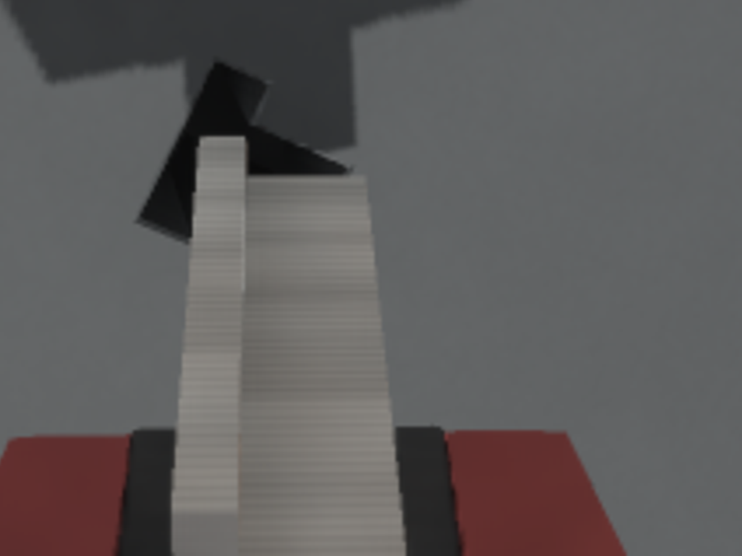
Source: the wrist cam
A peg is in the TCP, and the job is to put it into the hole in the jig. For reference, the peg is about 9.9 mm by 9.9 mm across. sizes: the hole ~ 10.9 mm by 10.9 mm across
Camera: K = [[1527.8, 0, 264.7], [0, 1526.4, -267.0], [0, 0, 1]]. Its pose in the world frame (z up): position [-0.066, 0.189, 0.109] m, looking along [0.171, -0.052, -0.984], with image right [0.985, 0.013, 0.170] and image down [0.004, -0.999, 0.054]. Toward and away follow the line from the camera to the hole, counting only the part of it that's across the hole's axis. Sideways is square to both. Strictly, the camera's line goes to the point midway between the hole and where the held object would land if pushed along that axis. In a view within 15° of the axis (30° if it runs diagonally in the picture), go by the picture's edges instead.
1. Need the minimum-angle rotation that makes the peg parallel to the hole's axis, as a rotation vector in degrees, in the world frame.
[-14, 9, 0]
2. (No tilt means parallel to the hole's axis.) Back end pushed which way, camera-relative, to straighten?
Toward the camera.
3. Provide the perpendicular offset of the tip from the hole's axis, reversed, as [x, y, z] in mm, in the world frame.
[-1.0, 0.5, 0.0]
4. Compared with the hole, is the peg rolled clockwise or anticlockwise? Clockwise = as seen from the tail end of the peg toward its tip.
anticlockwise
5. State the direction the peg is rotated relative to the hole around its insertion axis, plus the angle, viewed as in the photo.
counterclockwise, 29°
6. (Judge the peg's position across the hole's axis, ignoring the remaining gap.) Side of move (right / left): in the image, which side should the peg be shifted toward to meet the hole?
Left
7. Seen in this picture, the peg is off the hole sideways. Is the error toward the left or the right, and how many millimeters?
Toward the right, 0.6 mm
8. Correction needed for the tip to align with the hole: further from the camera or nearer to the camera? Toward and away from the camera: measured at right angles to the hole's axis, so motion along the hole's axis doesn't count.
nearer
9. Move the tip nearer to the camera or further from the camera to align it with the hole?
nearer
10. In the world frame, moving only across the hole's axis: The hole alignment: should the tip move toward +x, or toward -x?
-x
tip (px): (283,208)
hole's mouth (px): (254,173)
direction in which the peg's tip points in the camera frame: [0.00, -0.30, 0.95]
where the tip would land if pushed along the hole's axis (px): (269,181)
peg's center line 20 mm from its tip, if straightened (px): (360,359)
